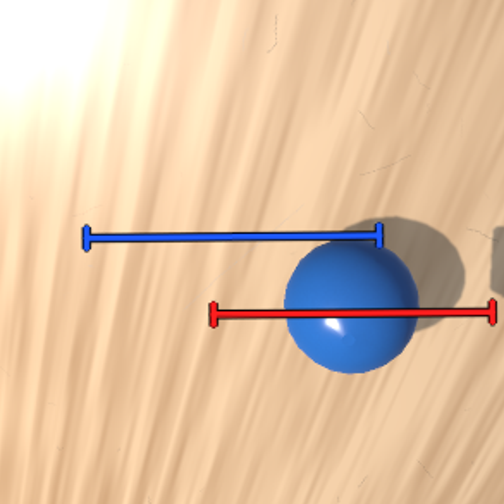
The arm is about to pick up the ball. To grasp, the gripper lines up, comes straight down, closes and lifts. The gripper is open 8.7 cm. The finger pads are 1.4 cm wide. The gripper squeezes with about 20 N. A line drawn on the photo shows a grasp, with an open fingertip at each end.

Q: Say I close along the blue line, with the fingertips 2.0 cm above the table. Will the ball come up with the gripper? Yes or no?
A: No
